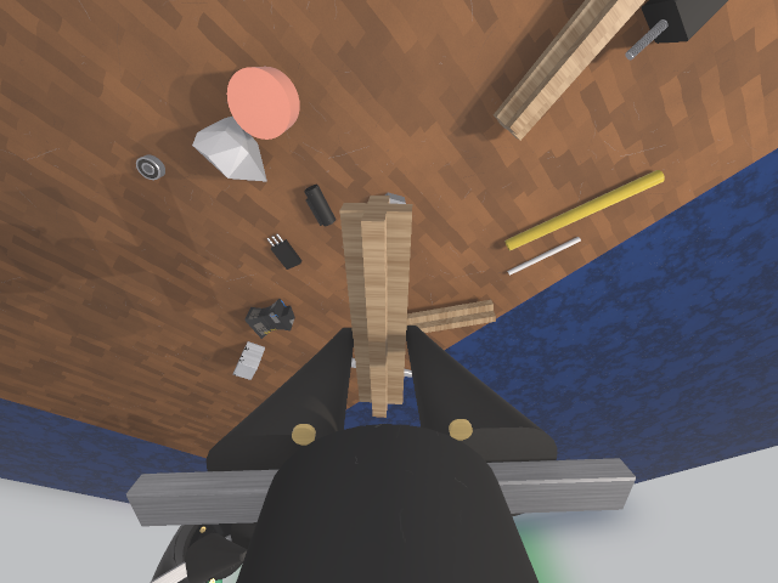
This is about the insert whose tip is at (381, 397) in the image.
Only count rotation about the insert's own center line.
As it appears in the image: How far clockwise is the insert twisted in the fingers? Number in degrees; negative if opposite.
6.4
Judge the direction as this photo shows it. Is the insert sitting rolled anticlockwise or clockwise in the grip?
clockwise
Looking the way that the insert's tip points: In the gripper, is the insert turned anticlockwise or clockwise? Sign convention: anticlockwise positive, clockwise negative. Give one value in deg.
-6.4
